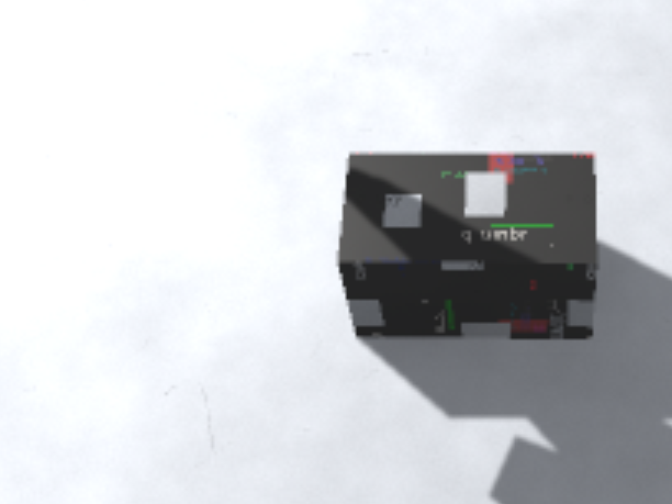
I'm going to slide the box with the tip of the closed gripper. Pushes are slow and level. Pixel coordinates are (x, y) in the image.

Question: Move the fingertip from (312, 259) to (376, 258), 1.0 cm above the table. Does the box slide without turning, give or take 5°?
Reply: Yes.
